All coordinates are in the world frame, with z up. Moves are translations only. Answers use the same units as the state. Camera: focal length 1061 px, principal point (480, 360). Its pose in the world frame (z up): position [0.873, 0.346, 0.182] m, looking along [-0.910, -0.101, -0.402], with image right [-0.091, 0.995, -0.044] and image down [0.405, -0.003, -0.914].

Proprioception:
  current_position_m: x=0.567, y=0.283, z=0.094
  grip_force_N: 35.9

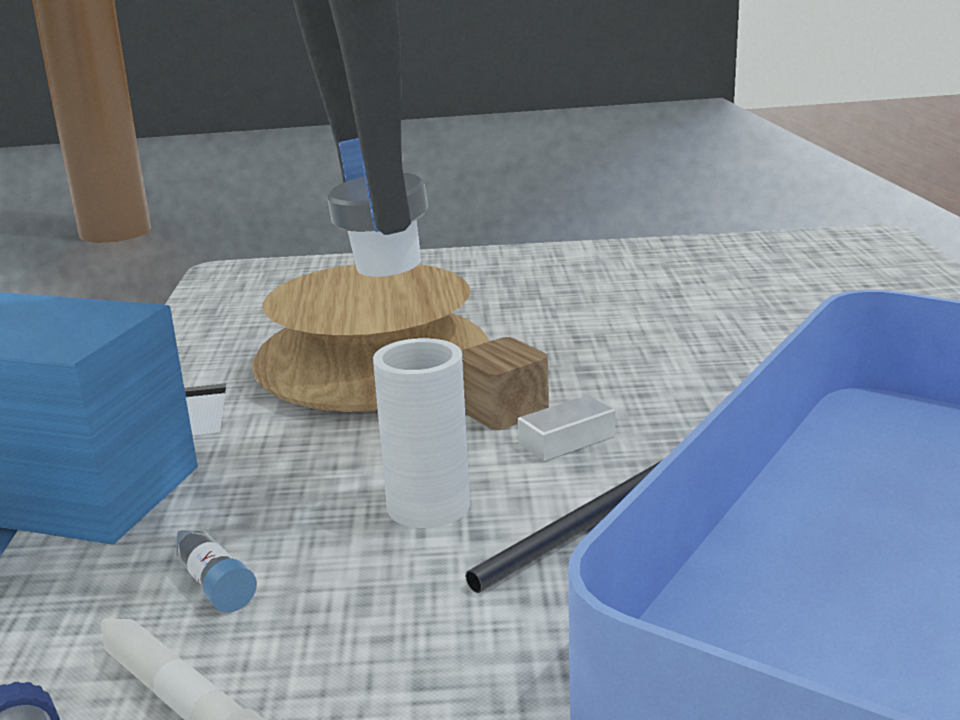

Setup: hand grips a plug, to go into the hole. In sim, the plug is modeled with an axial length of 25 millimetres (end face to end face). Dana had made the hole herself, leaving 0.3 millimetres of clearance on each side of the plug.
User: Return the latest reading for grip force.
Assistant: 35.9 N

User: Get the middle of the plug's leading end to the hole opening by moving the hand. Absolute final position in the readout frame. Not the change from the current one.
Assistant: x=0.580, y=0.292, z=0.069

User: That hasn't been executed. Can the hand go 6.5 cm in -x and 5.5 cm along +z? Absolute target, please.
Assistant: x=0.502, y=0.283, z=0.149
